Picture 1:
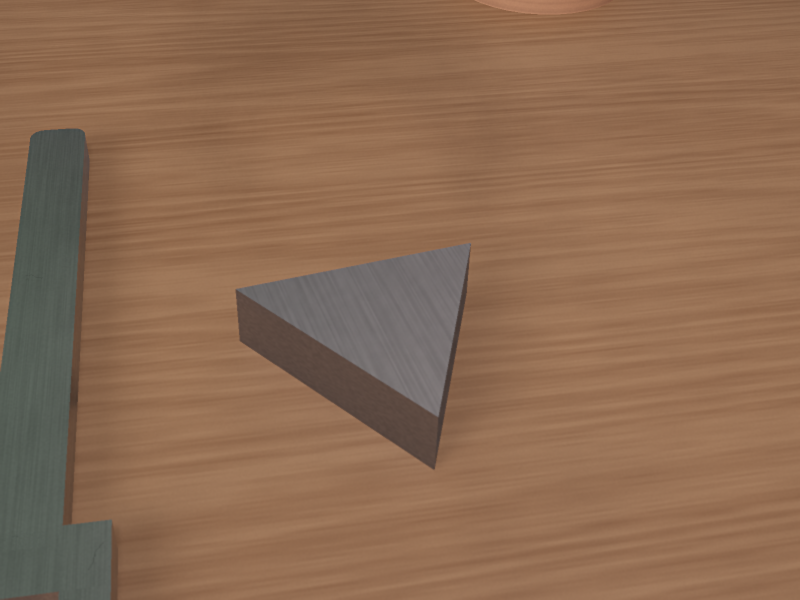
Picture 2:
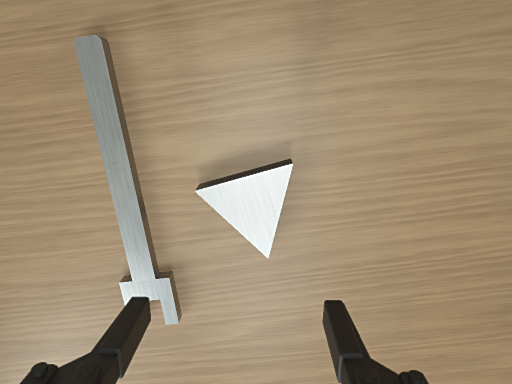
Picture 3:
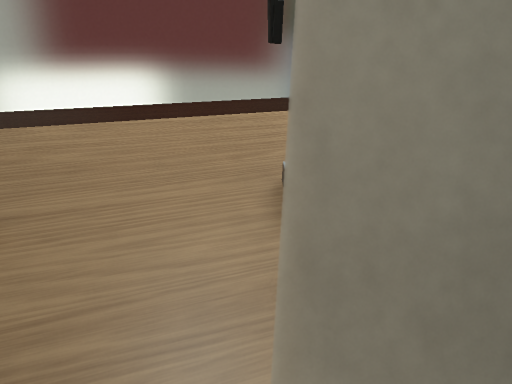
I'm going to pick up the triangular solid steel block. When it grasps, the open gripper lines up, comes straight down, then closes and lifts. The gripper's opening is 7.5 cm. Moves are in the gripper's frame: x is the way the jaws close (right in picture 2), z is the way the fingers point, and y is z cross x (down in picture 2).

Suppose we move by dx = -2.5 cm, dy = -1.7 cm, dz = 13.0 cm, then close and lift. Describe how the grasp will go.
A finger hits the triangular solid steel block on the way in.

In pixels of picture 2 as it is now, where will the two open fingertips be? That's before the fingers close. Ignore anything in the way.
(169, 190) and (264, 191)

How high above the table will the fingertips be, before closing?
0.8 cm
